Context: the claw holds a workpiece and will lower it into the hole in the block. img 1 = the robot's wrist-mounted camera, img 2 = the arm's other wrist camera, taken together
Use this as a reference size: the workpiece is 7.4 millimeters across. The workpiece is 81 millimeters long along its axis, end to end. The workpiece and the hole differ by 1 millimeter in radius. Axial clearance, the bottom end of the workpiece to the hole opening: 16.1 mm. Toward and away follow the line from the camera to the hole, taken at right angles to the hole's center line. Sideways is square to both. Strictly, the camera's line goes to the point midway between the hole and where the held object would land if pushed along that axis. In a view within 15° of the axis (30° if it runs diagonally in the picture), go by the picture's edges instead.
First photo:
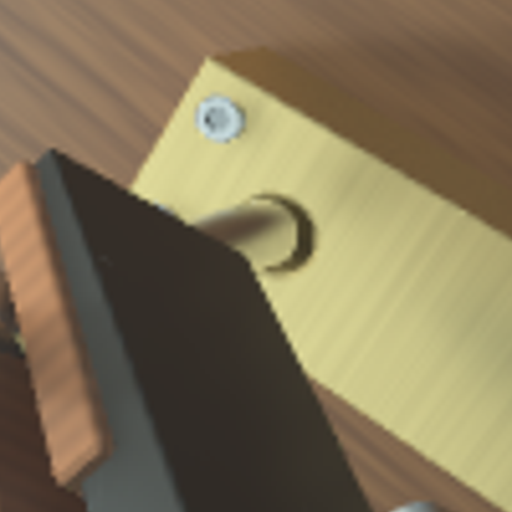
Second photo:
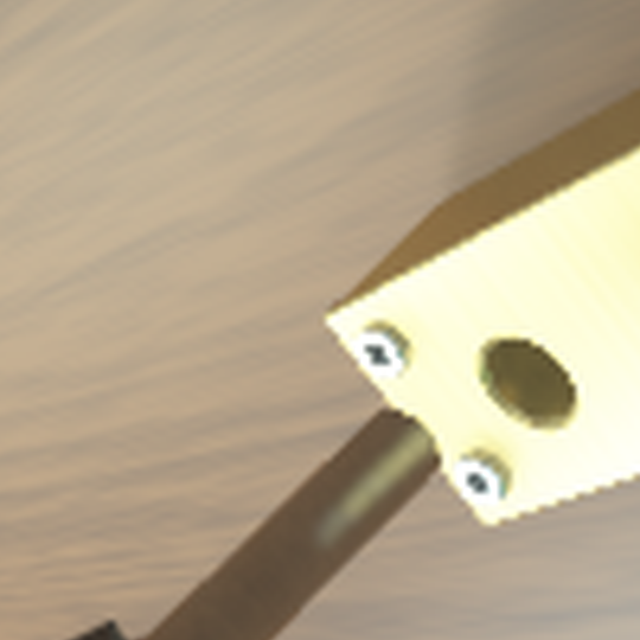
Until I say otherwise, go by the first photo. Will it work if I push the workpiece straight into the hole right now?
Not yet. Tilt the workpiece's back end 2° toward the bottom of the picture, pivoting on its leading end. Shift the workpiece 0.8 mm toward the bottom of the picture and 5.4 mm away from the viewer. Then slide it straight in.
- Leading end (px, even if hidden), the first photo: (266, 231)
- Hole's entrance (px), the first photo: (273, 236)
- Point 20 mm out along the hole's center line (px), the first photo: (215, 263)
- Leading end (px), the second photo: (410, 437)
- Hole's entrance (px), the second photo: (526, 383)
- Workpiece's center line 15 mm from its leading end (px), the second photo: (306, 541)
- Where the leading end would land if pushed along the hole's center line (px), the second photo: (507, 334)
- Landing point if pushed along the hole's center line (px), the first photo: (309, 211)
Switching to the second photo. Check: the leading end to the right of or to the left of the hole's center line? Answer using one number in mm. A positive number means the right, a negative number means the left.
-4.3
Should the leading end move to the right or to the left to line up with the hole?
Right
